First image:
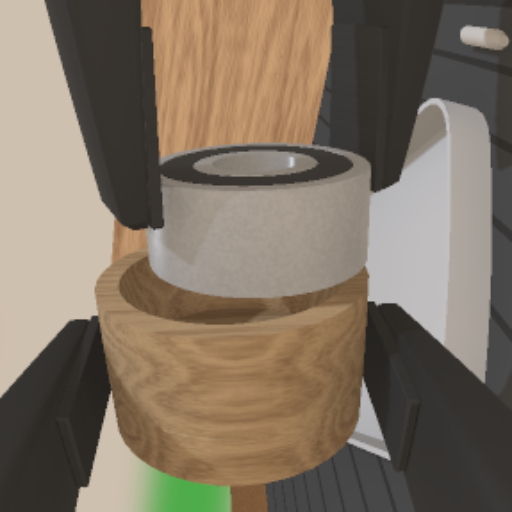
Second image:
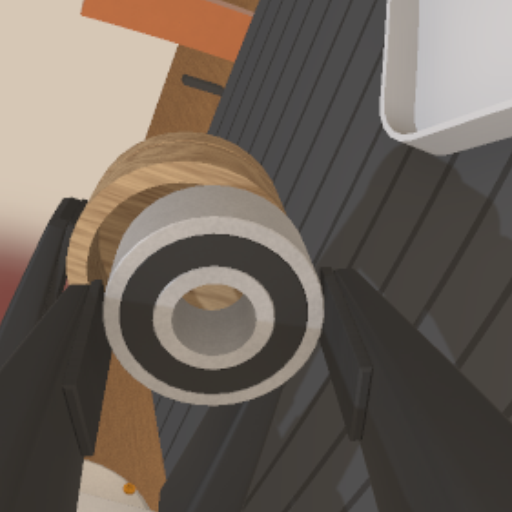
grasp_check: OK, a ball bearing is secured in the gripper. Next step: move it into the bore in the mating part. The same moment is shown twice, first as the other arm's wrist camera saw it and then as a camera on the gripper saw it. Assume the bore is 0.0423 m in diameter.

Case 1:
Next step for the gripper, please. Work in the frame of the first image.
Shift the ball bearing 5 mm left and 3 mm to the near side. Then push it straight in.
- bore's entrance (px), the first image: [231, 272]
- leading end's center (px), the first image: [258, 251]
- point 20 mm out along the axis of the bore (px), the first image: [225, 167]
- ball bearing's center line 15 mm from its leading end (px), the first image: [255, 174]
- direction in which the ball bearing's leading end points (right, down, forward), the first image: [0.05, 0.91, 0.42]
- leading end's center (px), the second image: [211, 278]
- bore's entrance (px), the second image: [183, 276]
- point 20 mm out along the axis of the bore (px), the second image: [181, 323]
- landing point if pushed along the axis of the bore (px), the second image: [211, 272]
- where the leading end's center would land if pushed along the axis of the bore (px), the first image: [258, 265]
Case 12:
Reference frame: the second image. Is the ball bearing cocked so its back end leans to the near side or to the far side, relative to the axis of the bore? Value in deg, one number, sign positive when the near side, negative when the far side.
-1.1
